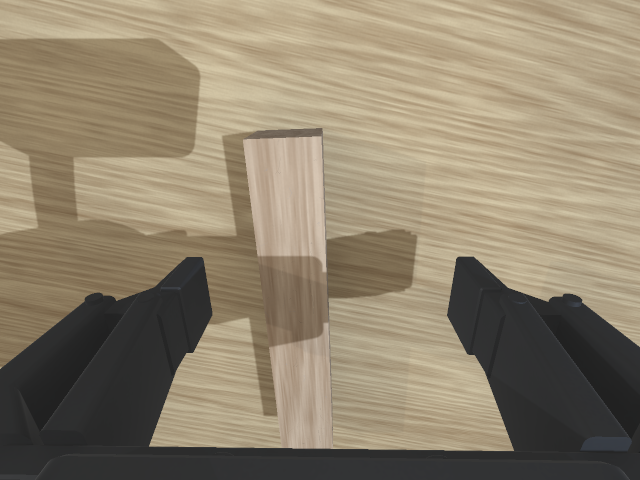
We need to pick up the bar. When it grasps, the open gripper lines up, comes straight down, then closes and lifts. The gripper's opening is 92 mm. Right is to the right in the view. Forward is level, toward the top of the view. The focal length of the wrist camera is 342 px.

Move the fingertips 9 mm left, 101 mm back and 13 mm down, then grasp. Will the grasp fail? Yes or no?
No
